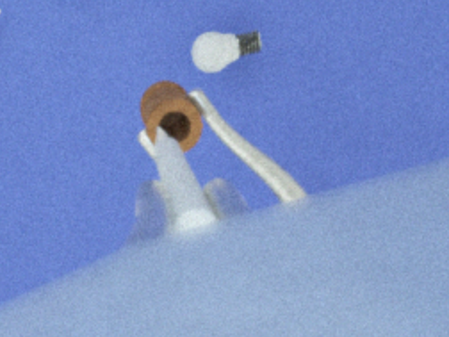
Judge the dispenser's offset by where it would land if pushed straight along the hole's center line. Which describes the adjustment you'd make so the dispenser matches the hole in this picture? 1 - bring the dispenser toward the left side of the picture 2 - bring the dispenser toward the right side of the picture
2
